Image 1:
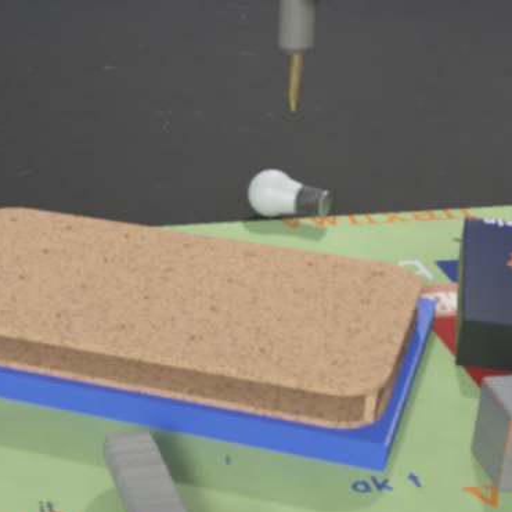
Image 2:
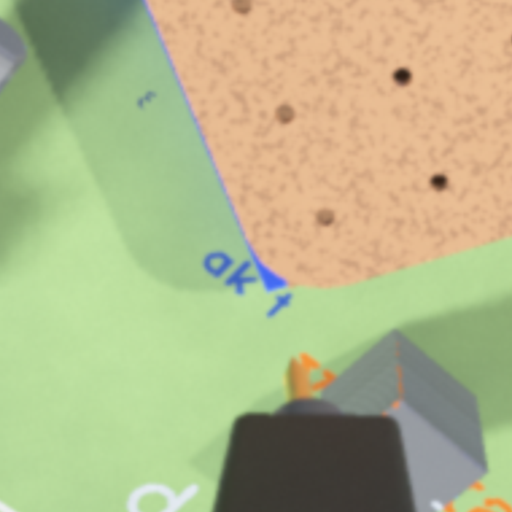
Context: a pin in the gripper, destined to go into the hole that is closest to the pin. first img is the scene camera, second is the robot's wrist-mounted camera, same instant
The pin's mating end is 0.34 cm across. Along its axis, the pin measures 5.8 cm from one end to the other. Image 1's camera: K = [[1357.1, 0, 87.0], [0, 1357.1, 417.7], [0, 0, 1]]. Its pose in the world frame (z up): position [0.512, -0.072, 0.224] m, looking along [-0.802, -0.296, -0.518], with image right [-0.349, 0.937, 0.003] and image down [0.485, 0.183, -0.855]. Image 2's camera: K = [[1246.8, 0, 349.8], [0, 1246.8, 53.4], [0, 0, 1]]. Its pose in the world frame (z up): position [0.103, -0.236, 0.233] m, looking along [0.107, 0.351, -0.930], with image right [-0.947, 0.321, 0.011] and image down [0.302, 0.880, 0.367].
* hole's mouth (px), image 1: (266, 350)
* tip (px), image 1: (293, 112)
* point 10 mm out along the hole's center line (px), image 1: (268, 322)
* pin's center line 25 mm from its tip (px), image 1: (298, 21)
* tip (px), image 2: (293, 358)
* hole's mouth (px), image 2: (284, 114)
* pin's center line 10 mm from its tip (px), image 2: (299, 399)
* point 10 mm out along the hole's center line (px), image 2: (282, 137)
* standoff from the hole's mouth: 75.5 mm
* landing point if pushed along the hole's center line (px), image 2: (305, 115)
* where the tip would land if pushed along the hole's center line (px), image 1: (273, 346)
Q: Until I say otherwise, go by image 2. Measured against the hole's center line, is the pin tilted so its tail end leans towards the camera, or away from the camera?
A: towards
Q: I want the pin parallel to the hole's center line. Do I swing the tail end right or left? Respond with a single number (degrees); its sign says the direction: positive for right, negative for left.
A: -6
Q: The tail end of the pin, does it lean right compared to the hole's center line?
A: yes
